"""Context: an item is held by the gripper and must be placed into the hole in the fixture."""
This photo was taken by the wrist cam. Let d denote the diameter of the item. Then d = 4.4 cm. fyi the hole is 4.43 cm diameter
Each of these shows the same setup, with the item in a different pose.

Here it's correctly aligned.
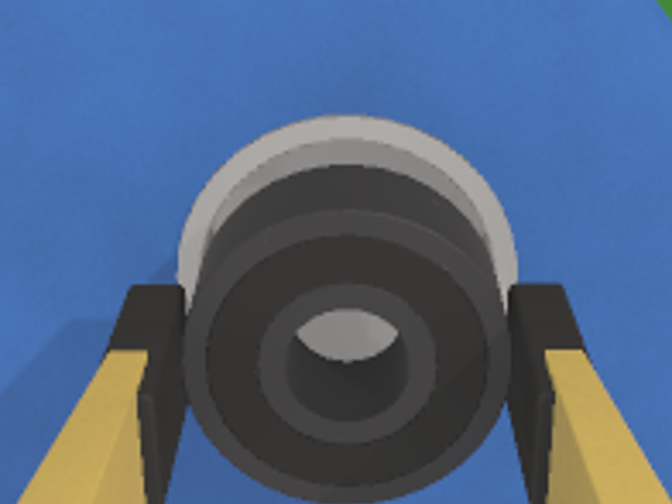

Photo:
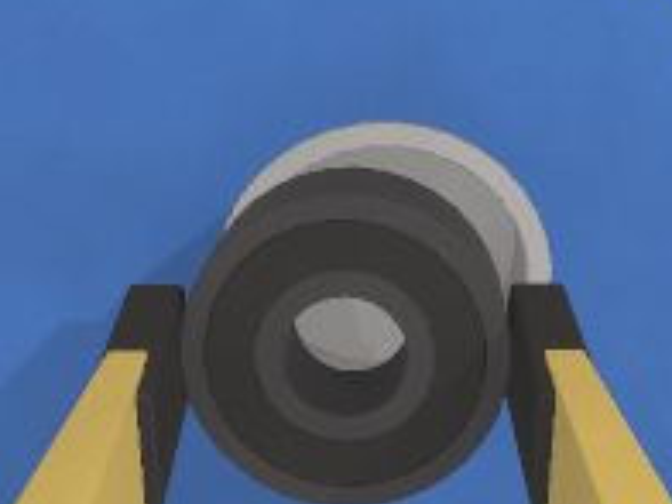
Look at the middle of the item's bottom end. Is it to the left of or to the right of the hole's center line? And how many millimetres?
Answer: left, 4.9 mm

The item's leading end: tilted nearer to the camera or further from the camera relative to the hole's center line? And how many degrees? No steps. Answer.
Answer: further, 8°

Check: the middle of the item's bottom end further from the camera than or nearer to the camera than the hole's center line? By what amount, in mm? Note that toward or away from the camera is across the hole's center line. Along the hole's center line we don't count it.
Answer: nearer, 0.5 mm

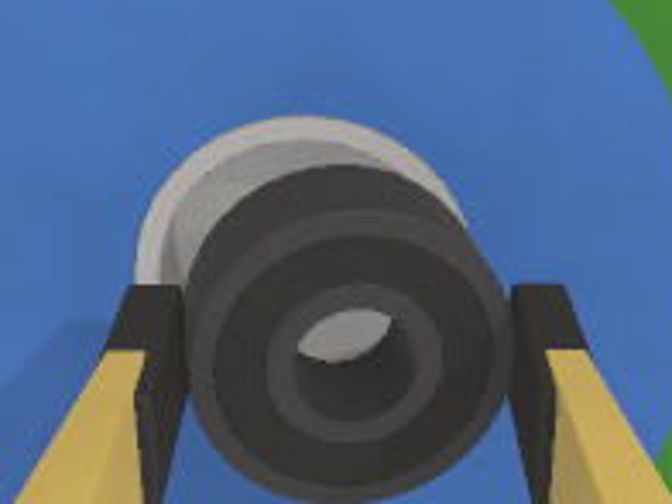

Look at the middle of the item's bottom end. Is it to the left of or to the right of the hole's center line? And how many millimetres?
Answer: right, 4.7 mm

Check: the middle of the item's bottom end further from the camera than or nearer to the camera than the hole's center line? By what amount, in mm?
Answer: nearer, 0.6 mm

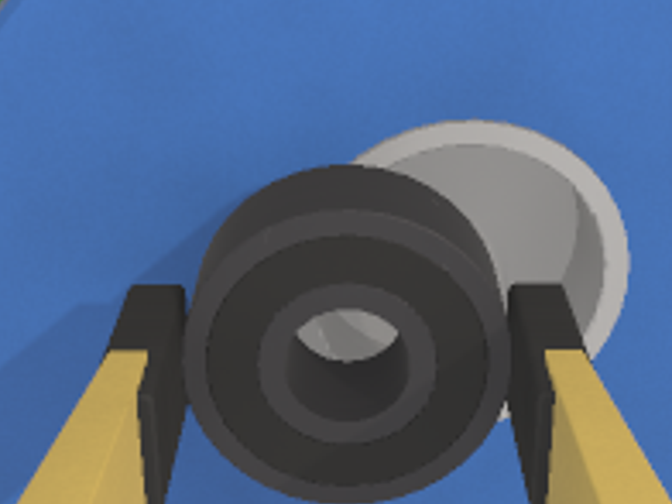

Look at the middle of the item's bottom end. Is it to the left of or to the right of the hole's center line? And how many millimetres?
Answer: left, 17.0 mm

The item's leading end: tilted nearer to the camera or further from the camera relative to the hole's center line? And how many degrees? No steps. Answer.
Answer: further, 5°

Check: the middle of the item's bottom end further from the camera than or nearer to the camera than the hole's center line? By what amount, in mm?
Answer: nearer, 4.0 mm
